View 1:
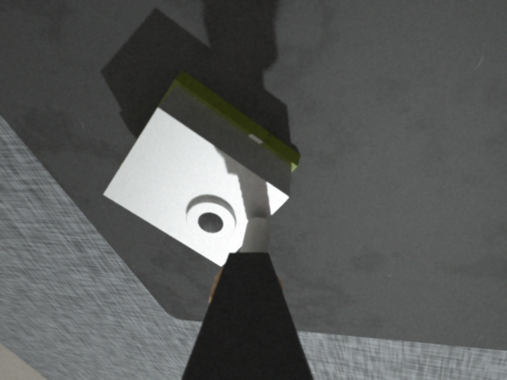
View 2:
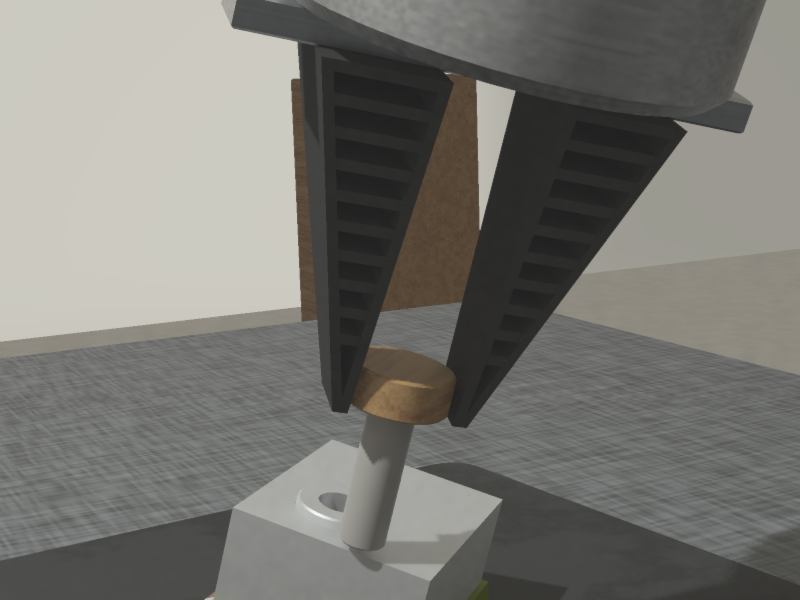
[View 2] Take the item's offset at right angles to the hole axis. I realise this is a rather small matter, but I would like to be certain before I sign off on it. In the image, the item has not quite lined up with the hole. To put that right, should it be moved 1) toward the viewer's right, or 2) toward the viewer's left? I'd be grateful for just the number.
2

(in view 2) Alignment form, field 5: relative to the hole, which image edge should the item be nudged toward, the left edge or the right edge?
Left edge

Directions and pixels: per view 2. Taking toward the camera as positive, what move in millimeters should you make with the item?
-16.6 mm

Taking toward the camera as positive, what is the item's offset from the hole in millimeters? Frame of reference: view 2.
16.6 mm
